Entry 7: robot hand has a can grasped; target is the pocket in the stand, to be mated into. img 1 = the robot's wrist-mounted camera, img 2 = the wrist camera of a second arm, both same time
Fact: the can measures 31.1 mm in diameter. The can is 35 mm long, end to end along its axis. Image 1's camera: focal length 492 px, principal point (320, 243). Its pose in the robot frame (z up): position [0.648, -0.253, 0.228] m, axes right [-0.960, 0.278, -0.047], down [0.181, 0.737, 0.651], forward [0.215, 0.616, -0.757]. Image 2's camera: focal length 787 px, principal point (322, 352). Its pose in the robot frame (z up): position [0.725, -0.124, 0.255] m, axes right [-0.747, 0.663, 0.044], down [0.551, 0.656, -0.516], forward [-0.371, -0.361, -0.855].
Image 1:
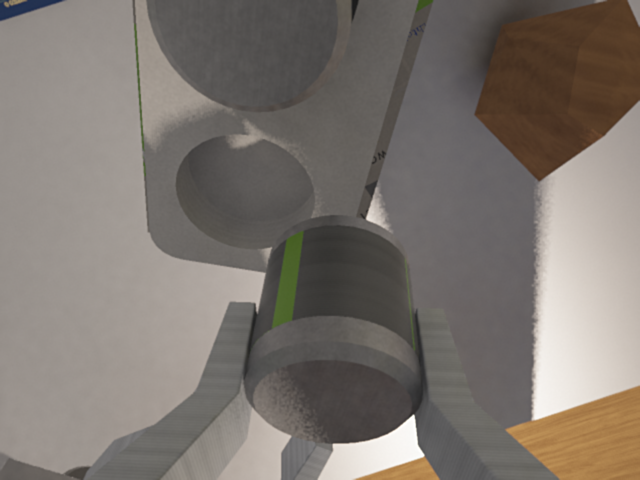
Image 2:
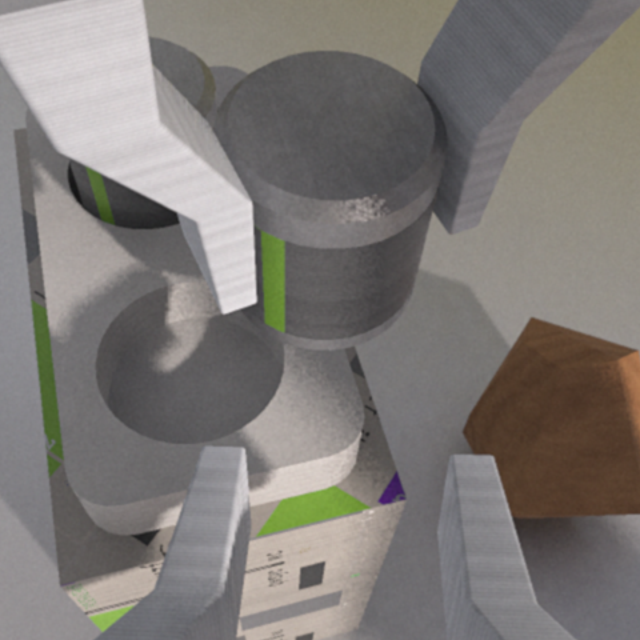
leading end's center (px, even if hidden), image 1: (338, 263)
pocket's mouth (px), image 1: (245, 197)
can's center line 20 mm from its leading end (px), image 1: (335, 335)
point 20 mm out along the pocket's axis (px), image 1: (230, 250)
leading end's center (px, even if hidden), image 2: (321, 276)
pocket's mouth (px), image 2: (191, 358)
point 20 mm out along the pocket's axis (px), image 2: (178, 295)
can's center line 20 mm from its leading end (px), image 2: (326, 198)
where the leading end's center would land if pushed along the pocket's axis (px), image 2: (317, 334)
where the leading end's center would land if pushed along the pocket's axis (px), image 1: (339, 214)
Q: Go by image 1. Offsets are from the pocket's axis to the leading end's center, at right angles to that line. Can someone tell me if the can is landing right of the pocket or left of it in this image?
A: It's landing right of it.
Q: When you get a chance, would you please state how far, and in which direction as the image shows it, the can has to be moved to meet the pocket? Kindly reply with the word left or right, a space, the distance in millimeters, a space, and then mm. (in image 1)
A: left 23.9 mm
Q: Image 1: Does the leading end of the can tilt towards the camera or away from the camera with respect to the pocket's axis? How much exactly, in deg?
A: 1 deg towards
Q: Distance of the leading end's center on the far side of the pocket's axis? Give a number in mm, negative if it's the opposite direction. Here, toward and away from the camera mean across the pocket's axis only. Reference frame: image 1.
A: 0.9
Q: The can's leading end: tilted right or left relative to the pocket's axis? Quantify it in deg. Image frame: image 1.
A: 1 deg right
